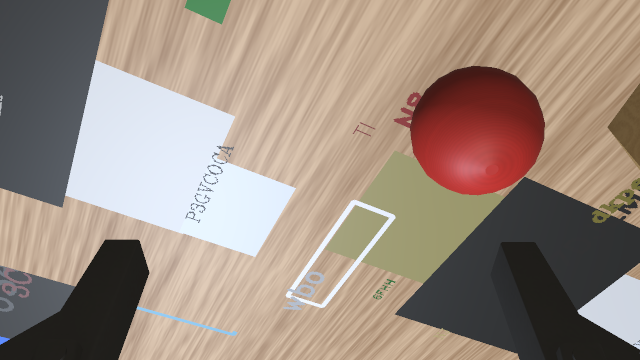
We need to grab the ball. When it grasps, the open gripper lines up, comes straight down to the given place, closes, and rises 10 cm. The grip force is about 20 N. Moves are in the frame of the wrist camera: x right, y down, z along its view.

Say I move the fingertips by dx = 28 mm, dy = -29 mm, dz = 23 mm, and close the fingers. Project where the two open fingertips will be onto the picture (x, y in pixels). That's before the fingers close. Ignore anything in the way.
(280, 133) and (569, 135)

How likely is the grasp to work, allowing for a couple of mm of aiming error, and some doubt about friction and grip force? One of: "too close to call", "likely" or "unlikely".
likely

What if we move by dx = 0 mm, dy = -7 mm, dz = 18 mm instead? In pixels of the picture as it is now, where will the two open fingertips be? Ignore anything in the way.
(170, 218) and (469, 220)

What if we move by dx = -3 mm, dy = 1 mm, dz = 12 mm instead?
(151, 251) and (466, 253)

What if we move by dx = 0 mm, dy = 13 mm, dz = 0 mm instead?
(144, 316) and (495, 318)

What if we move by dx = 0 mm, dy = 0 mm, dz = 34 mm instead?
(186, 238) and (453, 240)

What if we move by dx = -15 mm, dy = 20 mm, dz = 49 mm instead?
(150, 295) and (391, 297)

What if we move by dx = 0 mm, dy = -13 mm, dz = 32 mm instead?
(185, 194) and (454, 196)
